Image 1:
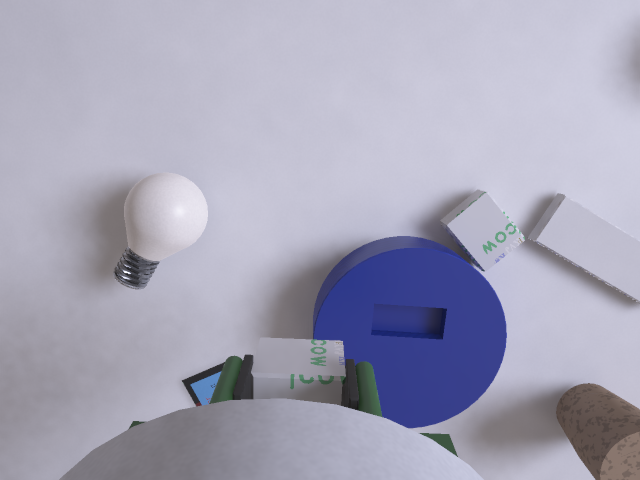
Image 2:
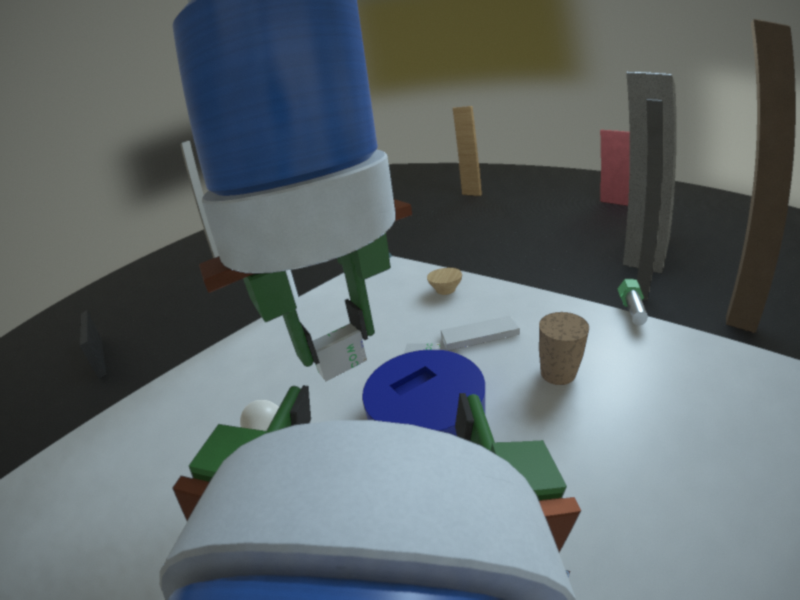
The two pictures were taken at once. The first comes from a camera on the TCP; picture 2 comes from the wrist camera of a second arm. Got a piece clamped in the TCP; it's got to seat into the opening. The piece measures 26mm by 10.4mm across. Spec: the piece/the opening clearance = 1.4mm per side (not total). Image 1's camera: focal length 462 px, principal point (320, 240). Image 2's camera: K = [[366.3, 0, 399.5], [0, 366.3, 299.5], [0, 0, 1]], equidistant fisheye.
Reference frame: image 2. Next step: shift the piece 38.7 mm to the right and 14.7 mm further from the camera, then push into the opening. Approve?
No. Tilt the piece's tail end 4° further from the camera, pivoting on its leading end. Then make that move, and slide it straight in.
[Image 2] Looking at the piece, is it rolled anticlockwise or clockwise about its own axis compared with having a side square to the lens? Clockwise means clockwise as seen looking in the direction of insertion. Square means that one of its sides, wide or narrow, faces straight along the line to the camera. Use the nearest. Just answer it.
Anticlockwise
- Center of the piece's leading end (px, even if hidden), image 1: (301, 352)
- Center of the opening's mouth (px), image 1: (408, 321)
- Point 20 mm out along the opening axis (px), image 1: (419, 343)
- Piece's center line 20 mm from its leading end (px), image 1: (298, 389)
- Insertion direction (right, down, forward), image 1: [-0.01, -0.21, 0.98]
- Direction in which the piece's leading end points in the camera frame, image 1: [0.00, -0.28, 0.96]
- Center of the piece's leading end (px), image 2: (342, 367)
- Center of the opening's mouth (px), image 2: (413, 380)
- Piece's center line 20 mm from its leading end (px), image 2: (334, 338)
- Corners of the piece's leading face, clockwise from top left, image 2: (320, 372), (357, 353), (365, 361), (326, 381)
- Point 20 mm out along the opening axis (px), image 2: (409, 355)
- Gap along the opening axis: 33.7 mm
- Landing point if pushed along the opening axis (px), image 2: (356, 409)
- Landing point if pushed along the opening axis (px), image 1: (303, 313)
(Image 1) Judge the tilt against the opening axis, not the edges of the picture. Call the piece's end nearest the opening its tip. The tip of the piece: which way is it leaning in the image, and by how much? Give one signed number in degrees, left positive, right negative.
-2°
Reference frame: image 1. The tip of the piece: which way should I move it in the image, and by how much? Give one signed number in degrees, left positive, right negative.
2°
